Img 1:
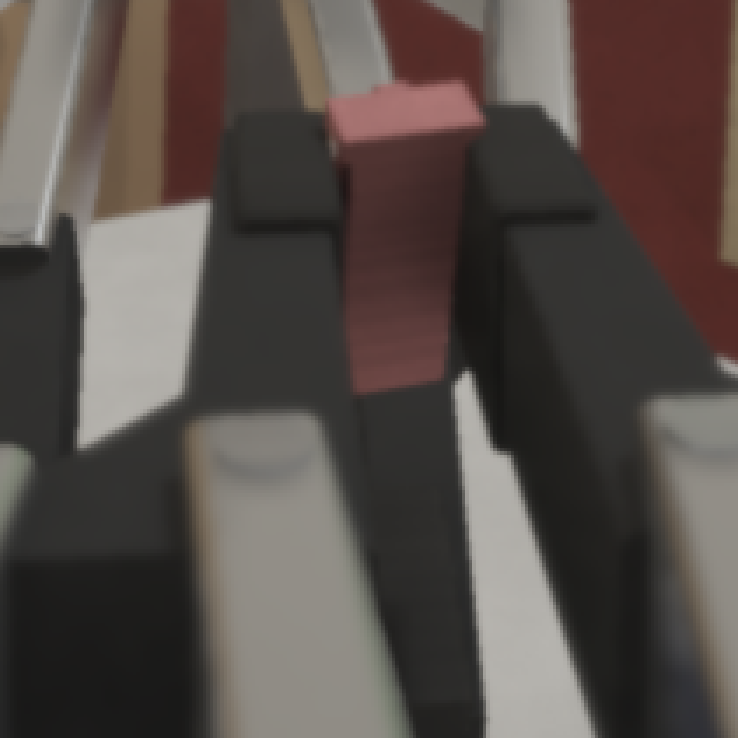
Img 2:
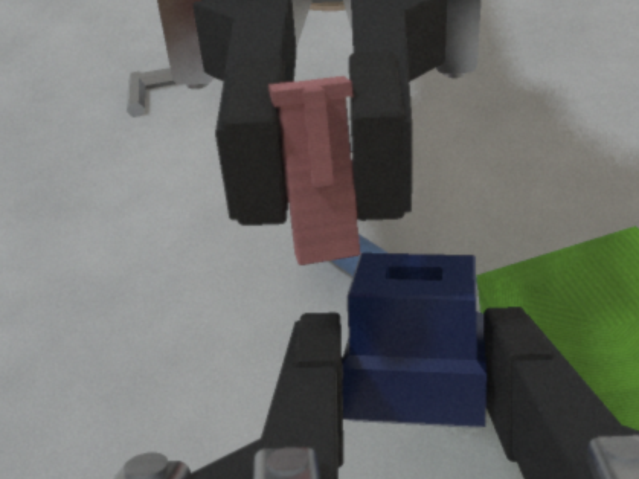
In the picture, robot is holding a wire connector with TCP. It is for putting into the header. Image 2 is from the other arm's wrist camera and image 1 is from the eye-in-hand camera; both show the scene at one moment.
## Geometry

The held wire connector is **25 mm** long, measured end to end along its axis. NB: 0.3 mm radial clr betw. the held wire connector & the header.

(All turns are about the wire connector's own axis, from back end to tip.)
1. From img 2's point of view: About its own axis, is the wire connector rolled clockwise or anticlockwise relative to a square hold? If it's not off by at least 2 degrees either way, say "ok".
anticlockwise

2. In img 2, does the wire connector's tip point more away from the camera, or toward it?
away
